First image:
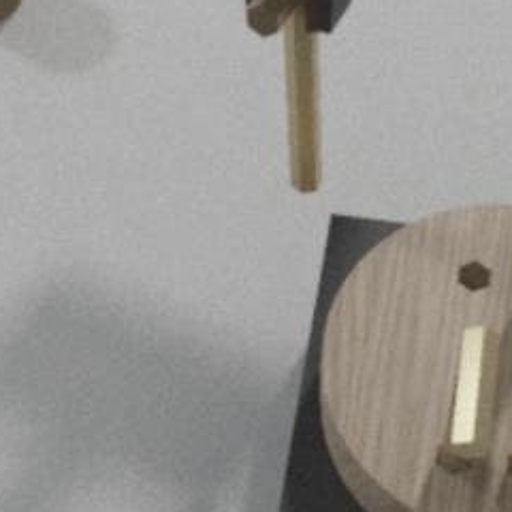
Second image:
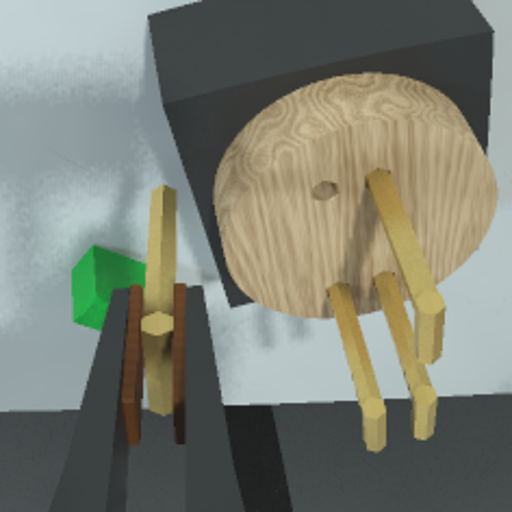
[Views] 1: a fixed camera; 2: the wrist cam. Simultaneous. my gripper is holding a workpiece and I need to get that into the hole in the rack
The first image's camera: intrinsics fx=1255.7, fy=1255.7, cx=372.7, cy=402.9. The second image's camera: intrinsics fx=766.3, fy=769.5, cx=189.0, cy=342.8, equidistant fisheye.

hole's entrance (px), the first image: (474, 276)
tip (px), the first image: (306, 185)
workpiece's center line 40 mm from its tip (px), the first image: (301, 35)
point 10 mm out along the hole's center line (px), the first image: (479, 252)
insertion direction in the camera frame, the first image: [-0.04, 0.44, 0.90]
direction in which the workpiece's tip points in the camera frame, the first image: [-0.01, 0.66, 0.75]
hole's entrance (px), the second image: (324, 192)
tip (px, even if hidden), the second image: (164, 195)
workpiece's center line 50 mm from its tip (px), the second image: (159, 322)
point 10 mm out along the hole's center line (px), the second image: (333, 218)
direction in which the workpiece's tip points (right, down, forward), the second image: [-0.01, -0.67, 0.74]
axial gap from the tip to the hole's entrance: 3.4 mm
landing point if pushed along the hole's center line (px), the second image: (163, 187)
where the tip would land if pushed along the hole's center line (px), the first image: (306, 193)

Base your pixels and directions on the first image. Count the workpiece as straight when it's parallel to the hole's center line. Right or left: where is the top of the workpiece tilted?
left

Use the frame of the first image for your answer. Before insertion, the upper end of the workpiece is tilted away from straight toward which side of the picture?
Left

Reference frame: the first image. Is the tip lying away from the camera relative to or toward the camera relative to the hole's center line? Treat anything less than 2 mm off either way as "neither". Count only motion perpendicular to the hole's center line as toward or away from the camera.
away

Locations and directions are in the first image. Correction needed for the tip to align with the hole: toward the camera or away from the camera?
toward

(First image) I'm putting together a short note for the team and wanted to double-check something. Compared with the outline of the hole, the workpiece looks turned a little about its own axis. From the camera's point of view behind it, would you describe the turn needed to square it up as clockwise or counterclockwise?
Counterclockwise

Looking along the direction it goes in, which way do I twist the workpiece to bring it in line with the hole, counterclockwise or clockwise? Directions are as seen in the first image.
Twist it 12° counterclockwise.

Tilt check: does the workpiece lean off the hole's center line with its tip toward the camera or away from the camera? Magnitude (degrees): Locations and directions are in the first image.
toward, 15°

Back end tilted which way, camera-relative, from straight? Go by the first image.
Away from the camera.

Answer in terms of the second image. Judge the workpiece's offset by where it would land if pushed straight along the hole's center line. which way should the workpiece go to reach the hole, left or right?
right

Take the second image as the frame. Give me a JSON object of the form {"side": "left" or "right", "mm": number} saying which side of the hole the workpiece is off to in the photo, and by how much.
{"side": "left", "mm": 41.7}

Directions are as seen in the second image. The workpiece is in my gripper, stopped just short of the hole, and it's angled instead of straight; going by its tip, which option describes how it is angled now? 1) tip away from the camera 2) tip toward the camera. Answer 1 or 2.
1
